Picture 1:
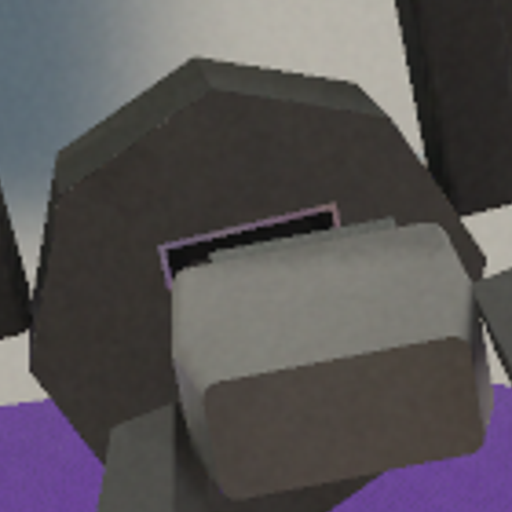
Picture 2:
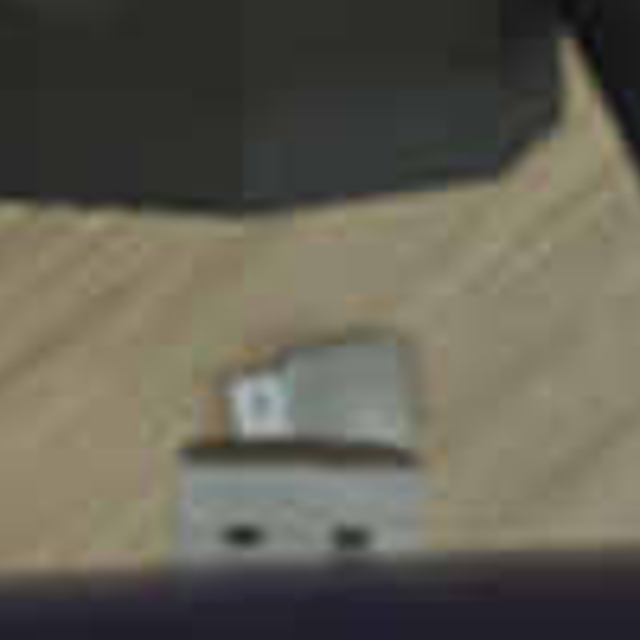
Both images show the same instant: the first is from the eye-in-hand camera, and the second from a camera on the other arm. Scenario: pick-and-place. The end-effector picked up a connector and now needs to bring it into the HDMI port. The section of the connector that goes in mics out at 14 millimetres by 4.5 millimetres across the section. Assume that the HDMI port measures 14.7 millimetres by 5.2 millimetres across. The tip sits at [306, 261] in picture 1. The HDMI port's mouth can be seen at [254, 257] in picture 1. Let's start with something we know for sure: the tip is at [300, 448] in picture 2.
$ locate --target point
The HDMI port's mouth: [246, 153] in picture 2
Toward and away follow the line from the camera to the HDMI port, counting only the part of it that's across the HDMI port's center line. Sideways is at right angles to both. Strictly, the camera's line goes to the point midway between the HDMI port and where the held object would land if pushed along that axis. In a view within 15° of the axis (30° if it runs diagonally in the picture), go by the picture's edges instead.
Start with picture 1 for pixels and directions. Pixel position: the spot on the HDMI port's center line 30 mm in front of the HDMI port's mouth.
[312, 385]
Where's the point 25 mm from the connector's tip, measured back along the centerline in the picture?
[340, 398]
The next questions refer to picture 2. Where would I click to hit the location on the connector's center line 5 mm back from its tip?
[293, 533]
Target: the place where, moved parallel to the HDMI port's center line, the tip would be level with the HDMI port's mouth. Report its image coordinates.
[295, 167]
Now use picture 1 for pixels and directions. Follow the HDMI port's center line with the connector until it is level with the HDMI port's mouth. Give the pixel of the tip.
[275, 205]
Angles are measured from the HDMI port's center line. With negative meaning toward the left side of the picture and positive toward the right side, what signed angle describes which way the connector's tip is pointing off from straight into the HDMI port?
+5°
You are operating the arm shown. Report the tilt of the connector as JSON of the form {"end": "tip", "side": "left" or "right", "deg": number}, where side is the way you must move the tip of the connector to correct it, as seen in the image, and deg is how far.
{"end": "tip", "side": "left", "deg": 5}
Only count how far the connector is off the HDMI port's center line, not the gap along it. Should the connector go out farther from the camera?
Yes
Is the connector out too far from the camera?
No
